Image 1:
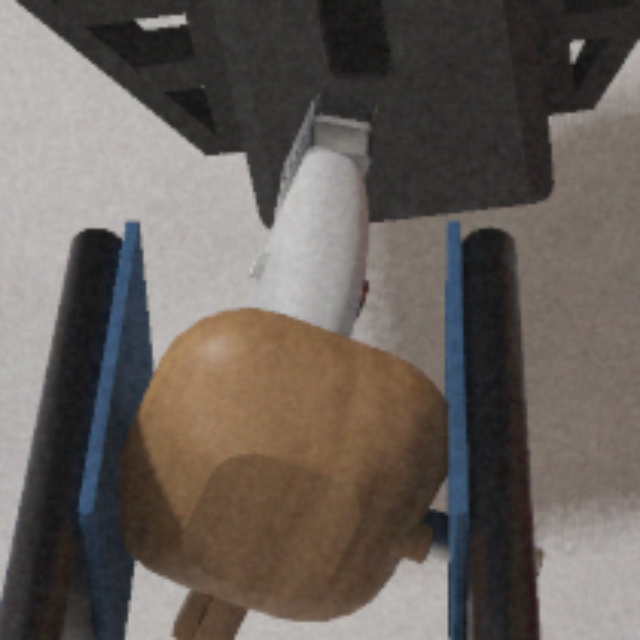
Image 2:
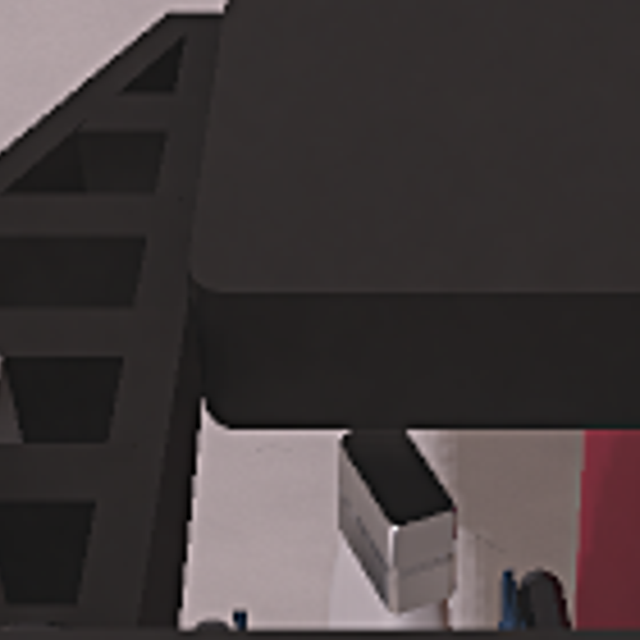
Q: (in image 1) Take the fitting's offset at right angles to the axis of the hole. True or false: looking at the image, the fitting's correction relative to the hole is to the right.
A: True
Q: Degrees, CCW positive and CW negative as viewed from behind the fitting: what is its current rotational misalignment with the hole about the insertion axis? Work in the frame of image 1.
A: -31°
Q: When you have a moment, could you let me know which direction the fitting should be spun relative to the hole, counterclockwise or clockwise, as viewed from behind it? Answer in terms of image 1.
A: Counterclockwise
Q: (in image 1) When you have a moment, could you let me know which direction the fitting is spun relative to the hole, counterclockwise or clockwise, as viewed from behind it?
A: Clockwise
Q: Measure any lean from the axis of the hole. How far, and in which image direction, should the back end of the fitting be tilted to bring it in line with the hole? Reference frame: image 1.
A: 2° to the right
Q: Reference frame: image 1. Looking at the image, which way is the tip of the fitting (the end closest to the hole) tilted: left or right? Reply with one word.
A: right
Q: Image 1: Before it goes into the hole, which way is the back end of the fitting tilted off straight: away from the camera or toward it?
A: The back end is tilted 3° toward the camera.
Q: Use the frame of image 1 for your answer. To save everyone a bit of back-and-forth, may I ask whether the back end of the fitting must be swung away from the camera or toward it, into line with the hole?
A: Away
